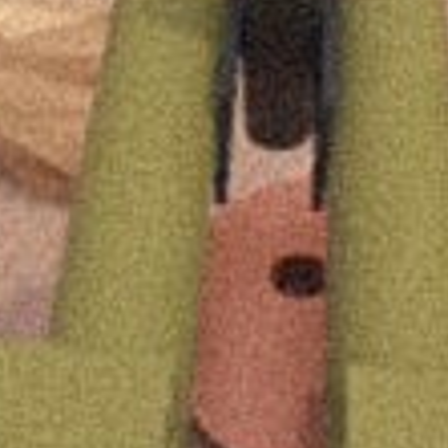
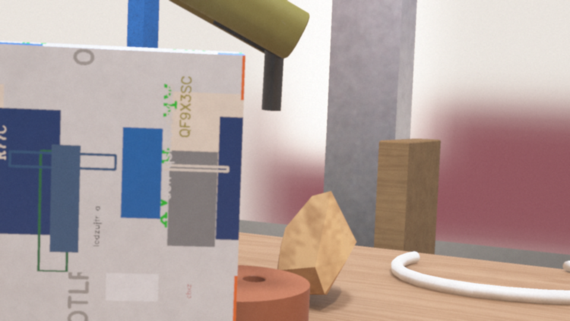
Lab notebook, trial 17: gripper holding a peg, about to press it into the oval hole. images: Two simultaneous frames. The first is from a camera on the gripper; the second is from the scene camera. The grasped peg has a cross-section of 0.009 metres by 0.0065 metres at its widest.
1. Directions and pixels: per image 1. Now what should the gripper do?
Swing the peg's upper end 4° to the left, pivoting on its tip. Move the peg 0.8 mm to the left and 3.6 mm nearer to the camera. Then guide it straight in.
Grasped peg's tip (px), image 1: (277, 128)
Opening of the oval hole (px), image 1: (299, 275)
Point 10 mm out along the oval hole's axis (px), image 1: (295, 258)
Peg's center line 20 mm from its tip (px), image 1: (279, 65)
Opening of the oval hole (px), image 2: (253, 278)
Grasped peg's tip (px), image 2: (271, 110)
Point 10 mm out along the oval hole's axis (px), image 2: (255, 249)
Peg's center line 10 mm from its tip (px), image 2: (272, 80)
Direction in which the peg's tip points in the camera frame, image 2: [-0.06, 0.99, 0.13]
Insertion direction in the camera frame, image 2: [-0.04, 1.00, 0.06]
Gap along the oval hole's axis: 57.4 mm
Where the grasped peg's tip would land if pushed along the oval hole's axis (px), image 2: (264, 278)
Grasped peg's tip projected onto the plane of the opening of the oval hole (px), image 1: (300, 254)
